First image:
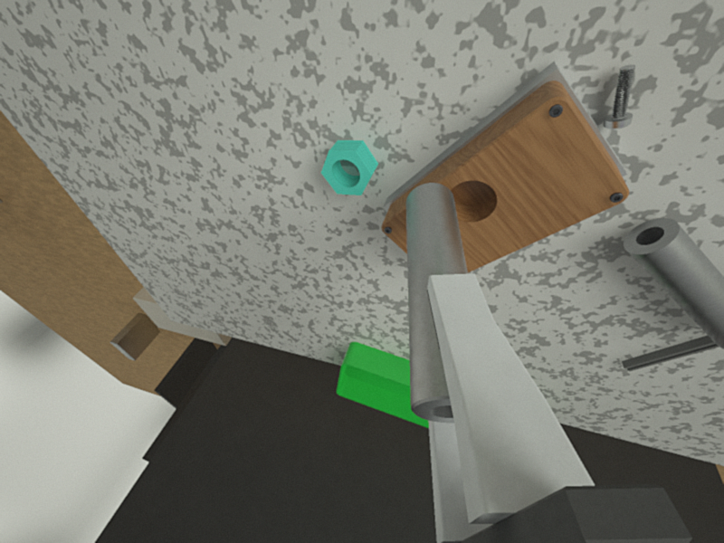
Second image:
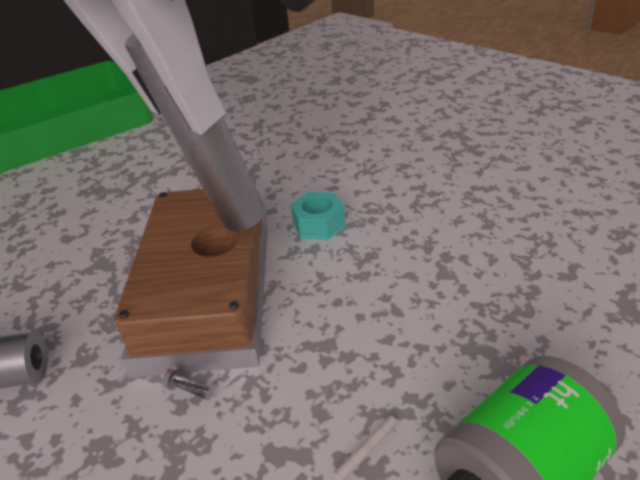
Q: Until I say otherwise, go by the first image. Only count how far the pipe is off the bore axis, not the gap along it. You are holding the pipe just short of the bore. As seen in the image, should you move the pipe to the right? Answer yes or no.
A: Yes

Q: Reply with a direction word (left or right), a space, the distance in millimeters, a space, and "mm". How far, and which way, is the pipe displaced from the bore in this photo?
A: left 22.4 mm

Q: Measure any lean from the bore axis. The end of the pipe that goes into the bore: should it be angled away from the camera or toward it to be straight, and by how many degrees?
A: Away from the camera, 4°

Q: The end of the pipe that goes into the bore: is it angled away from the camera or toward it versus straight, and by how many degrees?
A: Toward the camera, 4°

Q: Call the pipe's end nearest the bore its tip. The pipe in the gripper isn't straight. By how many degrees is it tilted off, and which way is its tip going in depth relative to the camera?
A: 4°, tip toward the camera

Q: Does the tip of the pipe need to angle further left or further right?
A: Further right

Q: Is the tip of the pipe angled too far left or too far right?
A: Too far left

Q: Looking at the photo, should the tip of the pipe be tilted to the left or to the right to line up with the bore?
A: To the right.
